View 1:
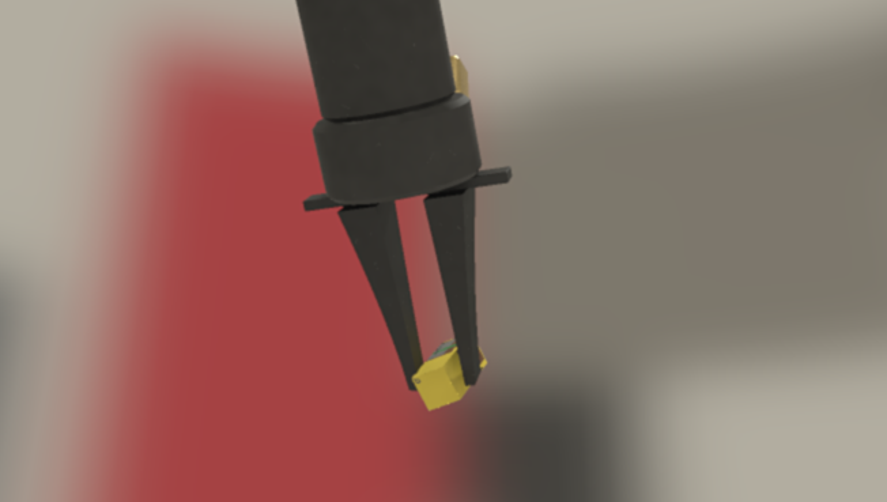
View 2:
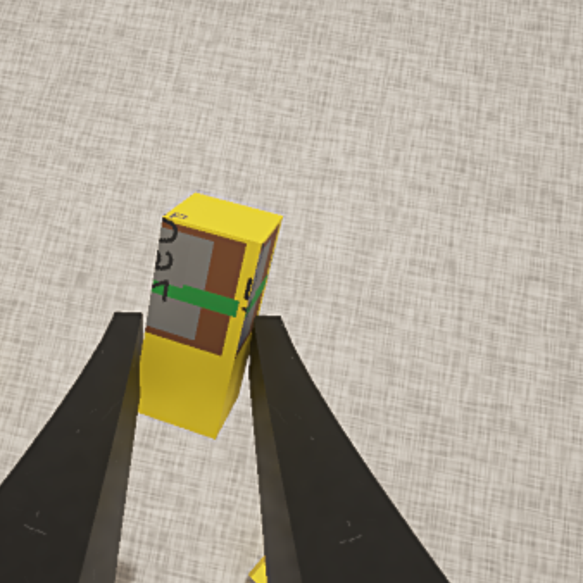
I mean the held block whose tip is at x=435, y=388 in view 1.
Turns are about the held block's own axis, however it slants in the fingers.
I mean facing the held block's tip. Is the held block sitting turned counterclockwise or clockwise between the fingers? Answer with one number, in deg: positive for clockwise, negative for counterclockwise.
-18
